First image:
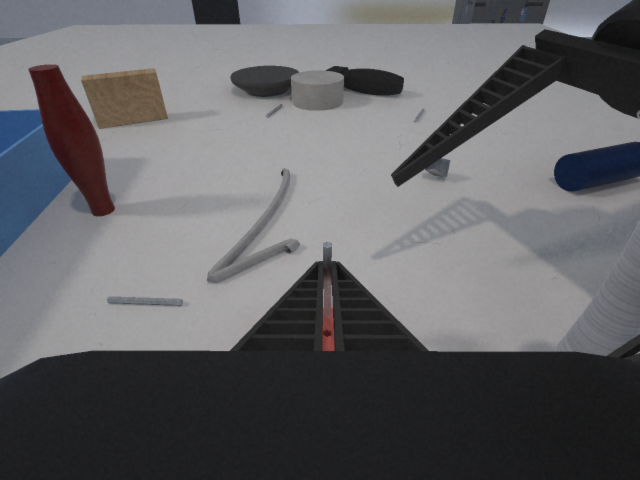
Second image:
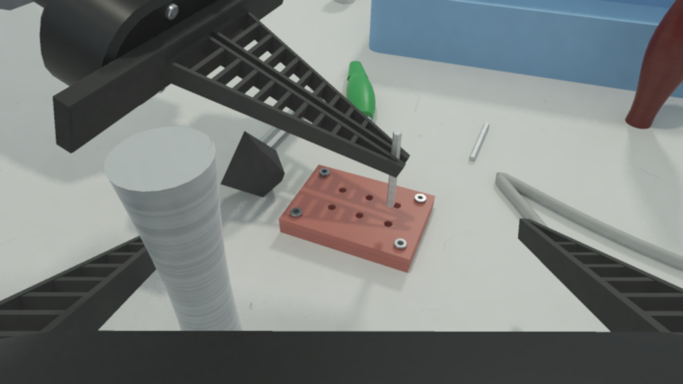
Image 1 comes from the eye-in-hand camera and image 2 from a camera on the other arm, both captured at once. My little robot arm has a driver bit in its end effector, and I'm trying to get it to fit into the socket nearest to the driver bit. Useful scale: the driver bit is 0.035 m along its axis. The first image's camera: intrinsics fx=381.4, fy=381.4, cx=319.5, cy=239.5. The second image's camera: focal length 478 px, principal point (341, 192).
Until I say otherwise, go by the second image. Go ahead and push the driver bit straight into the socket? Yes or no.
Yes. It's lined up and straight, so push it straight in.
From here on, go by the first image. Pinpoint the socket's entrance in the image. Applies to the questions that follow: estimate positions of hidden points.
(327, 332)
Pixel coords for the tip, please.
(327, 315)
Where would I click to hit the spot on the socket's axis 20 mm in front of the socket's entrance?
(327, 297)
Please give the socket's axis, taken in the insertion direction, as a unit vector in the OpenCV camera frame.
[0.01, 0.80, 0.61]
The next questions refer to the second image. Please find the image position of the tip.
(390, 205)
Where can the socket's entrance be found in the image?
(388, 223)
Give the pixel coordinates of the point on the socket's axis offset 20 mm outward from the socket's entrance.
(392, 187)
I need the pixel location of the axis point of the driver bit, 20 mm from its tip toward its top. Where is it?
(394, 165)
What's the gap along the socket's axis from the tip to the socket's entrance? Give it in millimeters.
10 mm
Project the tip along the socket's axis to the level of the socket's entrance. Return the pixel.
(388, 223)
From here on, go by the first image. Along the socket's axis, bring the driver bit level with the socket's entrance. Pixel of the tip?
(327, 332)
